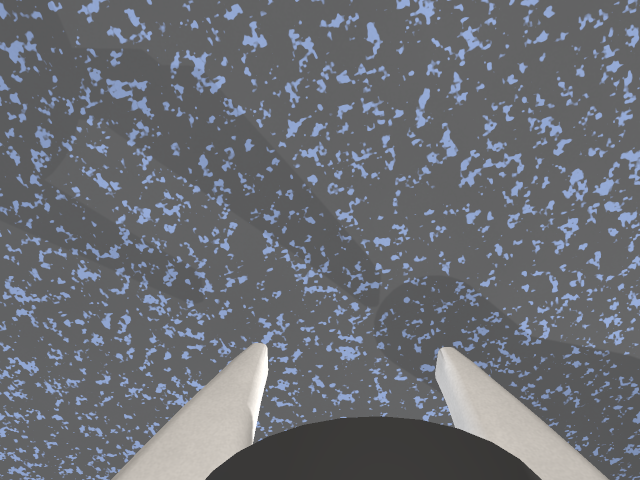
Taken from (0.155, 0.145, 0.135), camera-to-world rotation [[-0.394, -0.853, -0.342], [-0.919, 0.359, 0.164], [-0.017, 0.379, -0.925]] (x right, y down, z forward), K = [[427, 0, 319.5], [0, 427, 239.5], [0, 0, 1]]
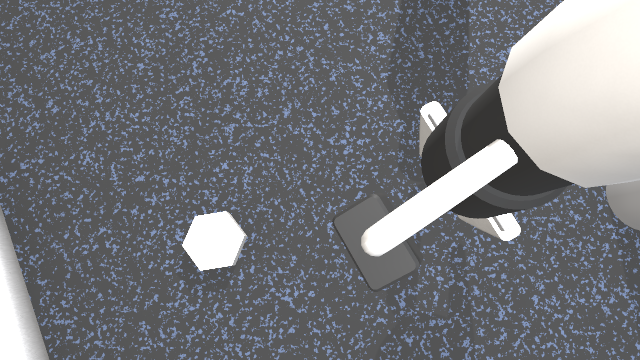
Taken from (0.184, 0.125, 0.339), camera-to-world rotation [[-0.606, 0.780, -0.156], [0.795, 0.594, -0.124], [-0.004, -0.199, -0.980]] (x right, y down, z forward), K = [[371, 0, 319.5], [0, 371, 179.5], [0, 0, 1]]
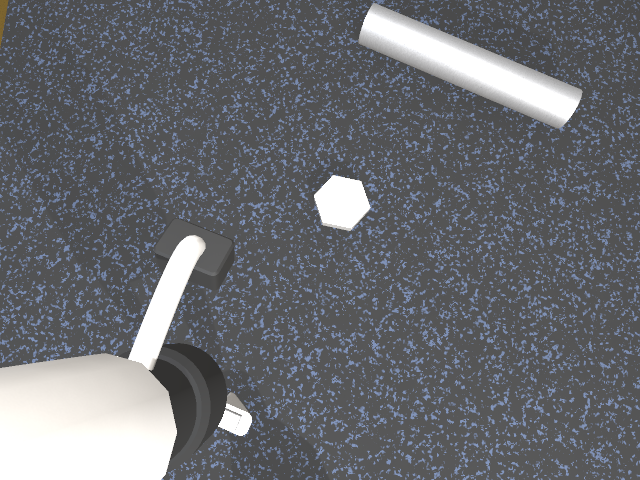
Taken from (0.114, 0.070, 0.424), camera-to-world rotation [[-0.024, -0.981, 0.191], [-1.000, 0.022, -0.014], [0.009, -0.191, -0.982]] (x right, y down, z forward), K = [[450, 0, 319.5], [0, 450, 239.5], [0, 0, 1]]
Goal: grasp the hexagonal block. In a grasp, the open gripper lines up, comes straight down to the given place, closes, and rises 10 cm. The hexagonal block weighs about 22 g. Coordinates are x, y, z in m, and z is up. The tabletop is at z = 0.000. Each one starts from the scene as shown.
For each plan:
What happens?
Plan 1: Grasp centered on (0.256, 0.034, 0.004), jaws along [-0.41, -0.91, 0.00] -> It slips out as the fingers close.
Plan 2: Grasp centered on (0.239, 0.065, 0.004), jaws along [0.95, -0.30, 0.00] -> It slips out as the fingers close.
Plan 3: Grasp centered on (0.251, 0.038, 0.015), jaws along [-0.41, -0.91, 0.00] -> The fingers miss it, and close on air.
